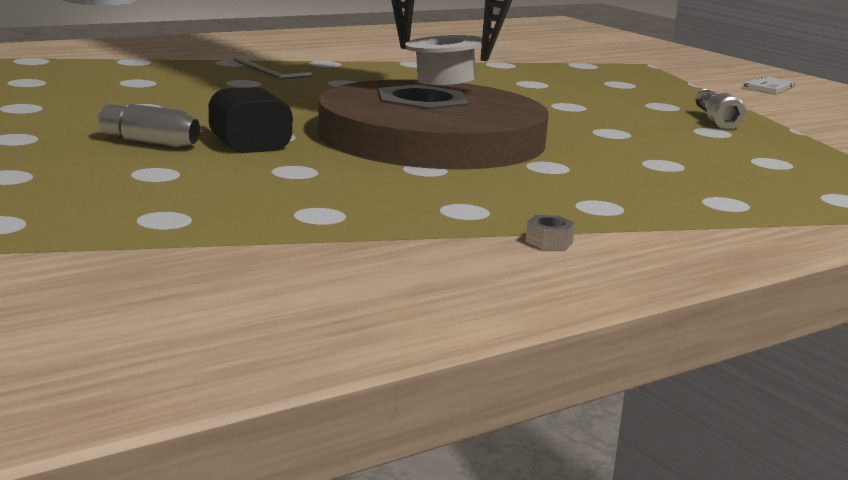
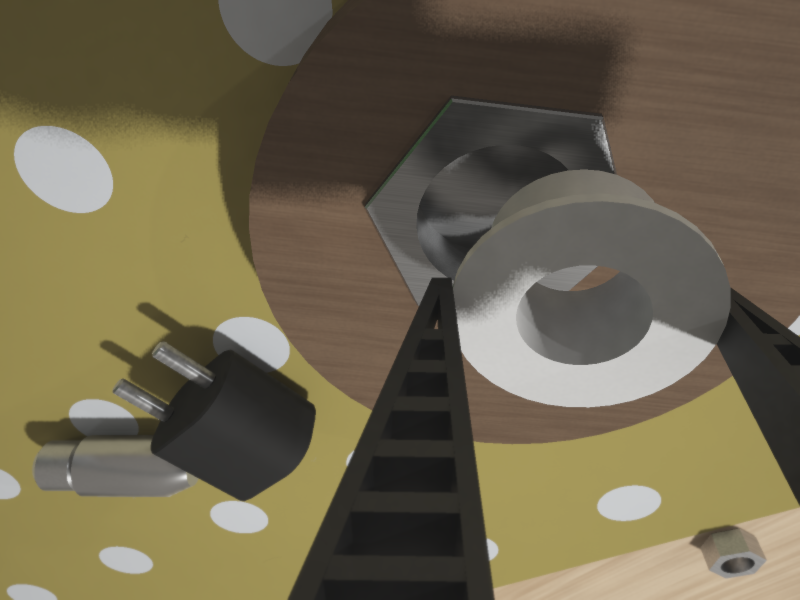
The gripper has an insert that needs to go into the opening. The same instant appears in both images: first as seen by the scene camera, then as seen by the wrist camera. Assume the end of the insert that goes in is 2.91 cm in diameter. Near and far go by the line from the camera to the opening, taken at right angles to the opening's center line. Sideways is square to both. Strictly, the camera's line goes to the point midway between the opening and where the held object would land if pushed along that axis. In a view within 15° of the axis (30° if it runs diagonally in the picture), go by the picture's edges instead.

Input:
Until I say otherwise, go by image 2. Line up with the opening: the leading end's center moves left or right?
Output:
left
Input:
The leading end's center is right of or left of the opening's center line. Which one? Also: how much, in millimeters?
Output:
right, 11.3 mm
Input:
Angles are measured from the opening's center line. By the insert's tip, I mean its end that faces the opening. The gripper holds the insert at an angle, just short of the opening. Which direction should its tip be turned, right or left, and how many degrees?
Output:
Left, 7 degrees
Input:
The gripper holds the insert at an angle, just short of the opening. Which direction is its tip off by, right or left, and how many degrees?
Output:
Right, 7 degrees
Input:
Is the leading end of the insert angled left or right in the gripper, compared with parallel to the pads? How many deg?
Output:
right, 8°
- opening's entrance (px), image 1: [422, 94]
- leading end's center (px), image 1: [446, 79]
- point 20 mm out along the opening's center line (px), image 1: [425, 55]
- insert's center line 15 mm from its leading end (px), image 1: [445, 49]
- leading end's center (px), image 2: [573, 246]
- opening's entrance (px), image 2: [499, 223]
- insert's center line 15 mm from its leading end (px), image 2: [580, 302]
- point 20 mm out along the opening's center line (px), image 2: [512, 288]
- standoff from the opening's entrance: 9.3 mm
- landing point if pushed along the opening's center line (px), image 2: [563, 219]
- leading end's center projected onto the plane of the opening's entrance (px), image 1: [445, 97]
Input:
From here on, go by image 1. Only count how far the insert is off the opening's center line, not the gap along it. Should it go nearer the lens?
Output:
No
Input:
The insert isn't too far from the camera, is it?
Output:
No, it isn't.
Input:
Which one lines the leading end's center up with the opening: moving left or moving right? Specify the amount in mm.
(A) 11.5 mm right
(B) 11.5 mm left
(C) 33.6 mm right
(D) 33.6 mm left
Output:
B
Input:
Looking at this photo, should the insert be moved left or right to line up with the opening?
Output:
It should be moved left.
